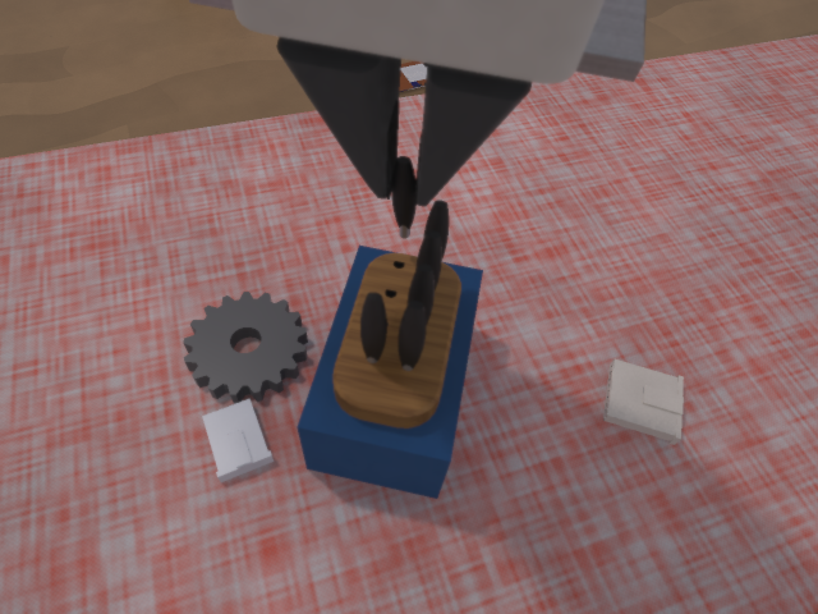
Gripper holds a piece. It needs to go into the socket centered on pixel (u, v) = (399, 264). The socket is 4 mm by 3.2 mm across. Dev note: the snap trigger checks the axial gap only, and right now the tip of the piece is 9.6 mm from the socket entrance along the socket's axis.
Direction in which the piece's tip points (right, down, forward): [0.00, 0.46, 0.89]
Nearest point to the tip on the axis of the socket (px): [400, 246]
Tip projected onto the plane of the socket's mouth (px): [403, 252]

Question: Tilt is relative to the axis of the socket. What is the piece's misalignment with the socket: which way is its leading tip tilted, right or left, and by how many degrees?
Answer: Right, 3 degrees

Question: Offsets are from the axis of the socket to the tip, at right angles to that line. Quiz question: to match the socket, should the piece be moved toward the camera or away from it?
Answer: Toward it

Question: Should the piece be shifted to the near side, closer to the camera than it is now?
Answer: Yes

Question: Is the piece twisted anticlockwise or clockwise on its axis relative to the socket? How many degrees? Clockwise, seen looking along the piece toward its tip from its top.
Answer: Can't tell exactly from this view: somewhere between 30 degrees clockwise and 7 degrees anticlockwise. I'd look again from closer, or from another side.

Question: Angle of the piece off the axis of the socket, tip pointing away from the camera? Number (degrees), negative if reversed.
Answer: +8

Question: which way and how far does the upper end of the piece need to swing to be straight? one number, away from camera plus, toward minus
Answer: +8°
